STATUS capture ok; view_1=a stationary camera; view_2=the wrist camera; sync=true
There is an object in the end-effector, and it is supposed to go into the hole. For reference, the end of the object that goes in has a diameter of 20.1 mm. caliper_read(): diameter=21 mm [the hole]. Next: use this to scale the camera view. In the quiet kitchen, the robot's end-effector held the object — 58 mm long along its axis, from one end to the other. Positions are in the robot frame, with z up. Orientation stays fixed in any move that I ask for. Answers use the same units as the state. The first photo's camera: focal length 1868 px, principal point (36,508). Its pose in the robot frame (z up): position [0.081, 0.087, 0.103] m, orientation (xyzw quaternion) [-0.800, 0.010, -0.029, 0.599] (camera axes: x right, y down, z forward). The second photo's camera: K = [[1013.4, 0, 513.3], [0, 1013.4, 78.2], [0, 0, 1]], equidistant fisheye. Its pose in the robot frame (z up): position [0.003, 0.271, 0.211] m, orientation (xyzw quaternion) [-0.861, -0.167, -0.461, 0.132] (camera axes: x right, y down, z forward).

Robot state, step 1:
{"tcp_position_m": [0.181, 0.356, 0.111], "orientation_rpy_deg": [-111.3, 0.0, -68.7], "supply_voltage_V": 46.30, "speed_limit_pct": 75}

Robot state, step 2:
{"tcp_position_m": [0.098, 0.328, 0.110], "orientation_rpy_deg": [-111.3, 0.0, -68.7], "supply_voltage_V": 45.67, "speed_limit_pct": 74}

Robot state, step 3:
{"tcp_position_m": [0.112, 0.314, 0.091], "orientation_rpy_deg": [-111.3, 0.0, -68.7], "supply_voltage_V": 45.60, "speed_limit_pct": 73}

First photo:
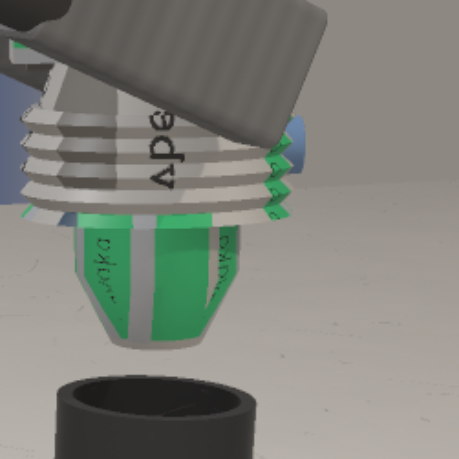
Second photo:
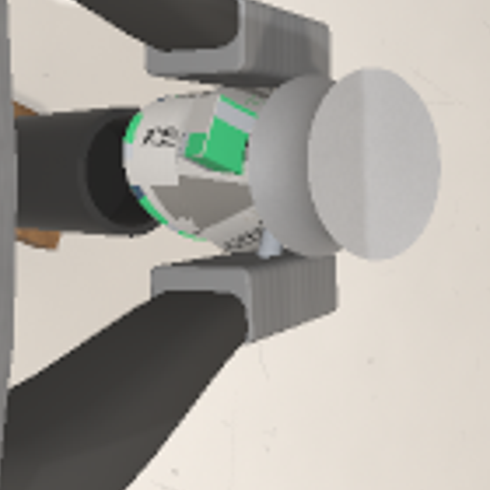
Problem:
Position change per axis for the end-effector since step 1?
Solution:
[-0.069, -0.042, -0.020]

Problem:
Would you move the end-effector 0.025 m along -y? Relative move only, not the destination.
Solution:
[0.000, -0.025, 0.000]
